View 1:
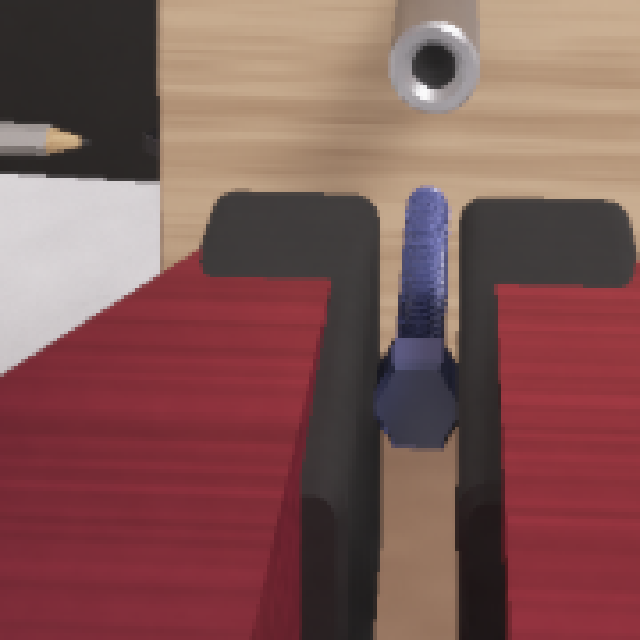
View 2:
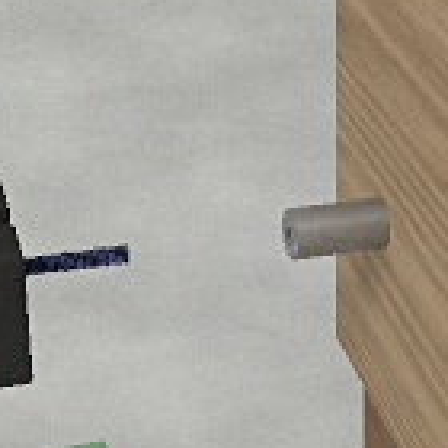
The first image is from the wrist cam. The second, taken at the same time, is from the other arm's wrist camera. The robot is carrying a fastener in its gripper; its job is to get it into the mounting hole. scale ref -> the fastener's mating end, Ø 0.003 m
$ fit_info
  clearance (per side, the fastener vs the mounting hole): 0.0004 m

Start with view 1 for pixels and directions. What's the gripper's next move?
It's lined up and straight, so guide it straight in.
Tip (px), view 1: (427, 207)
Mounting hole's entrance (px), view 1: (434, 70)
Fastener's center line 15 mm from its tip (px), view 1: (421, 337)
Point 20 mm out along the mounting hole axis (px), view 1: (427, 190)
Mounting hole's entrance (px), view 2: (287, 234)
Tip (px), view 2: (128, 253)
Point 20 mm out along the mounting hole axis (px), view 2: (149, 252)
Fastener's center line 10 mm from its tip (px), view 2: (55, 263)
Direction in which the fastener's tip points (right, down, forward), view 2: [0.93, -0.11, 0.36]
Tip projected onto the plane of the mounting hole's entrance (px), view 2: (287, 233)
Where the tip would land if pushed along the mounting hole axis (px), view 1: (434, 66)
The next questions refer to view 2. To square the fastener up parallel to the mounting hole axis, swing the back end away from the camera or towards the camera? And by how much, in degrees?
0°
